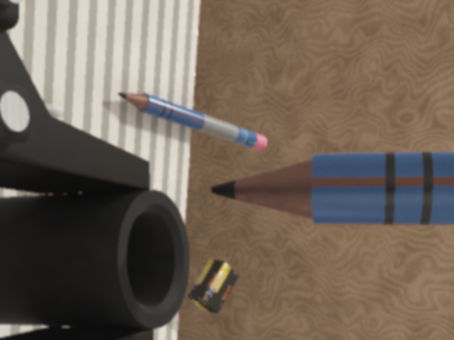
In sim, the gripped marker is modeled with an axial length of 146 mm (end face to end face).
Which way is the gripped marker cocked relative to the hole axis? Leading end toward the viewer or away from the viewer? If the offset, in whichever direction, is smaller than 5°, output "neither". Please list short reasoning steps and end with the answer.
If it were straight, the gripped marker would be seen about 66° from end-on
It's seen about 73° from end-on
Its rear end leans 73 - 66 = 7° away from the viewer, so its leading end points toward the viewer
=> toward

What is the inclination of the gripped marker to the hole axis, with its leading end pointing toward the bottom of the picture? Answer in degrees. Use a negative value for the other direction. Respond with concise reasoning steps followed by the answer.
Leading end at (211, 189)
30 mm back along its center line: (371, 189)
If it were straight, that would be at (370, 182)
The difference has a component of 5.6 px toward the bottom of the picture
At about 5.63 px/mm, that's 5.6 / 5.63 = 1.0 mm
Its rear end leans asin(1.0 / 30) = 2° that way, so its leading end points toward the top of the picture
=> -2

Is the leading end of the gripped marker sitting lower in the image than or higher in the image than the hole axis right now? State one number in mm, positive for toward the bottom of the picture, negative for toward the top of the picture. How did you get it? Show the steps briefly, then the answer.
Leading end at (211, 189), hole at (158, 259)
Gap along the axis ≈ 11.5 mm
Pushed straight in, it lands at (157, 192)
Its miss has a component of 66.7 px toward the top of the picture
Scale that way ≈ 5.11 px/mm
Offset = 66.7 / 5.11 = 13.1 mm
=> -13.1
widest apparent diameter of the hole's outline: 97 px
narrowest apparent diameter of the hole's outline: 50 px
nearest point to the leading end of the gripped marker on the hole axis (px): (212, 258)
